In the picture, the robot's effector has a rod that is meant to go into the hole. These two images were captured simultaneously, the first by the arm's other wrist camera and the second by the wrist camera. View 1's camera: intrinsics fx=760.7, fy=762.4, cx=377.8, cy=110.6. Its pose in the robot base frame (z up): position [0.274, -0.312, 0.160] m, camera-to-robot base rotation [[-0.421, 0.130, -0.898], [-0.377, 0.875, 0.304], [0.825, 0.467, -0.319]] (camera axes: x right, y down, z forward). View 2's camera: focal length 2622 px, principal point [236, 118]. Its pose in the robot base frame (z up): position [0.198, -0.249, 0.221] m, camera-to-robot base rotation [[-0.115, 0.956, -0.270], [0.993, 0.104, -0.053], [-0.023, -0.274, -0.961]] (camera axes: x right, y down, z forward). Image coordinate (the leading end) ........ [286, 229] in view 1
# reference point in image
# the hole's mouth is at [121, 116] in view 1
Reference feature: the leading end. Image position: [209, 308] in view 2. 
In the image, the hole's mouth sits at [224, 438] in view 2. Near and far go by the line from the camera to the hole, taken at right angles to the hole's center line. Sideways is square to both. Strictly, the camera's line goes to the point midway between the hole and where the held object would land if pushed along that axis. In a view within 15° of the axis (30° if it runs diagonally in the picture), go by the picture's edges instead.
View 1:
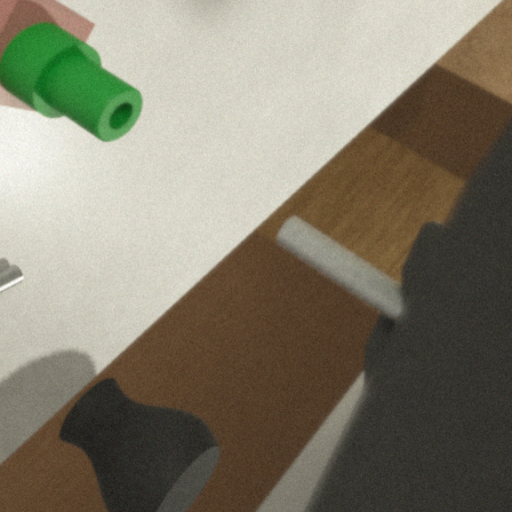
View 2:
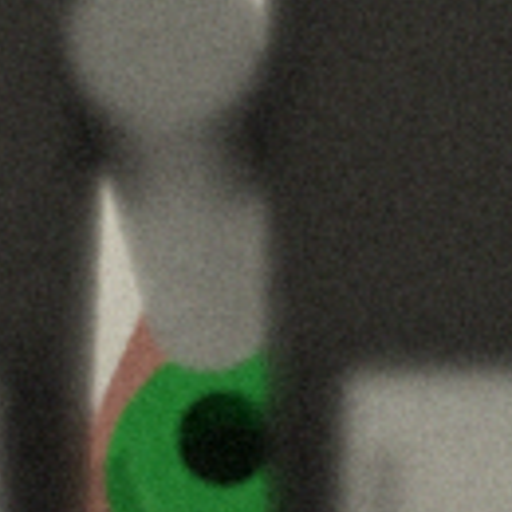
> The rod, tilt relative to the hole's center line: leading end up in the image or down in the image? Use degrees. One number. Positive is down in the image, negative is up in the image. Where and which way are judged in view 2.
0

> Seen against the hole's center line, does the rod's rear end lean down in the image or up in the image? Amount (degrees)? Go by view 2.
0 degrees

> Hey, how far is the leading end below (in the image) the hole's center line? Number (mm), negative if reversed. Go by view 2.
0.6

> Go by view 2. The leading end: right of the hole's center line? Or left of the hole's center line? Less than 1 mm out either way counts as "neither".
neither

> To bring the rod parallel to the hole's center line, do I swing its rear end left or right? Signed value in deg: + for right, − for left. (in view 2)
0

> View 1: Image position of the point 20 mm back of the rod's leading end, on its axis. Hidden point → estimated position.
[395, 301]

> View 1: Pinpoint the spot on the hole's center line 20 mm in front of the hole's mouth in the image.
[210, 174]

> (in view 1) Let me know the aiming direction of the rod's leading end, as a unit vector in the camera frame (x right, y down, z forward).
[-0.82, -0.47, 0.32]

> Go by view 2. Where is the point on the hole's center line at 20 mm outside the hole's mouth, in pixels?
[212, 368]

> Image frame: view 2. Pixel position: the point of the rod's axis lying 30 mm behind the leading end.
[174, 91]

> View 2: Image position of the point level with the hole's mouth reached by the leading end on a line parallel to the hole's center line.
[231, 449]

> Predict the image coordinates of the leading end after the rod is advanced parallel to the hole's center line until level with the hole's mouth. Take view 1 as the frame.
[118, 118]
